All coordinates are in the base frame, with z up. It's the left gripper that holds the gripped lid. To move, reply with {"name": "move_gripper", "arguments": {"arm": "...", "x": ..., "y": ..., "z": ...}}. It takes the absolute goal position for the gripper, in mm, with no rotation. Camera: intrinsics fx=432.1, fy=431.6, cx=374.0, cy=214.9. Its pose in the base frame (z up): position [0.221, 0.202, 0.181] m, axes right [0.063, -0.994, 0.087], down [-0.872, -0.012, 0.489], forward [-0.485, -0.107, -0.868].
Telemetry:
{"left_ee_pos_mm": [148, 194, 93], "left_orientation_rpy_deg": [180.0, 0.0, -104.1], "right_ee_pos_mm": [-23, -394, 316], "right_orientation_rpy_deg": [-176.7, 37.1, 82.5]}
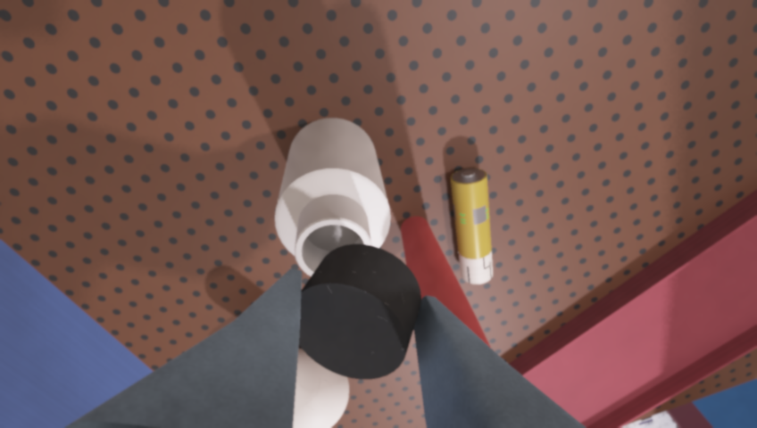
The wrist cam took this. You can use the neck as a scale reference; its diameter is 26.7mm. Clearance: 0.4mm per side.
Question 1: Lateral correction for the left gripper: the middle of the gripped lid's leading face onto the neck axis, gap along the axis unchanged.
{"name": "move_gripper", "arguments": {"arm": "left", "x": 140, "y": 203, "z": 93}}

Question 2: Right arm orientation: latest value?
[-176.7, 37.1, 82.5]

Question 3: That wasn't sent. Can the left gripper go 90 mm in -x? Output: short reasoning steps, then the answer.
Now at [148, 194, 93]
Move by [-90, 0, 0]
x: 148 - 90 = 58
y: 194 + 0 = 194
z: 93 + 0 = 93
So: {"name": "move_gripper", "arguments": {"arm": "left", "x": 58, "y": 194, "z": 93}}
